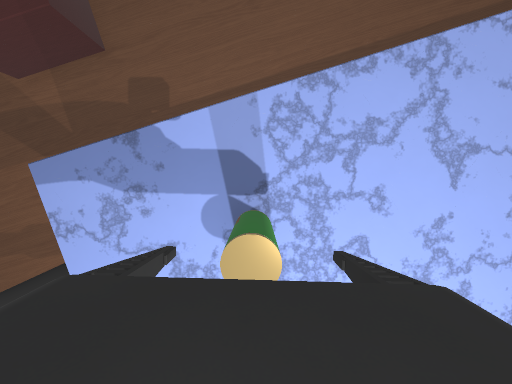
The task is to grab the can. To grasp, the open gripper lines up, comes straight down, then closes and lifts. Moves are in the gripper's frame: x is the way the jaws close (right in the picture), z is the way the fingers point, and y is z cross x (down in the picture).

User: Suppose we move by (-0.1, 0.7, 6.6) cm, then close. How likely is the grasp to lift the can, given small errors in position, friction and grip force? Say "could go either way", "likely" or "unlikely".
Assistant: could go either way
